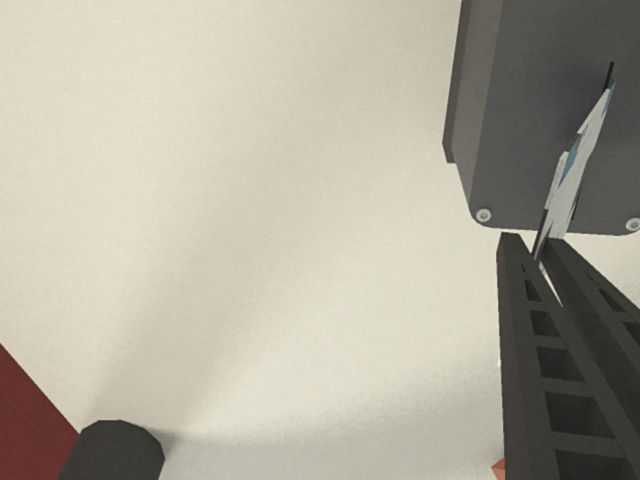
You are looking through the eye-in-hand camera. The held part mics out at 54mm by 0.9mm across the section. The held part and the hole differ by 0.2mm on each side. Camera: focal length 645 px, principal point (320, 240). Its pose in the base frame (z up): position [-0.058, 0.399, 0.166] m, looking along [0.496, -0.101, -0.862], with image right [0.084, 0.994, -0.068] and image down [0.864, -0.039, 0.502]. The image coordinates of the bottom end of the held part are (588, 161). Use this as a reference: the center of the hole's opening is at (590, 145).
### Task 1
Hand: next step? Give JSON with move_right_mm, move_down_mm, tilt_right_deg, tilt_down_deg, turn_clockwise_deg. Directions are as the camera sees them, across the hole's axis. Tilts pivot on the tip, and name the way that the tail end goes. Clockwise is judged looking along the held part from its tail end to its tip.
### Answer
{"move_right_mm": 0.0, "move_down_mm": -5.0, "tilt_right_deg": 25, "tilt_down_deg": 4, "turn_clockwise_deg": -4}

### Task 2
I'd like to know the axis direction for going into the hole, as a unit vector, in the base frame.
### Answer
[0.00, 0.00, -1.00]

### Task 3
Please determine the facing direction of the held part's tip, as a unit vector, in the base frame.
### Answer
[0.10, 0.42, -0.90]

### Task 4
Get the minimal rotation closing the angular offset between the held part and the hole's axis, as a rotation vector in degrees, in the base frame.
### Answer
[-25, 6, 0]

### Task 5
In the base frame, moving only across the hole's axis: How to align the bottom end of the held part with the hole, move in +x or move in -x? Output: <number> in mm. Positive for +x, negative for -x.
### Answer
-4.9
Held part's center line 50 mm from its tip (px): (558, 215)
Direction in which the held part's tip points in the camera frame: [0.48, -0.38, 0.79]
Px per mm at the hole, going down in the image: 3.0
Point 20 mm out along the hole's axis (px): (610, 171)
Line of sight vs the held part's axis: 18°
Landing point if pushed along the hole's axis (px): (587, 160)
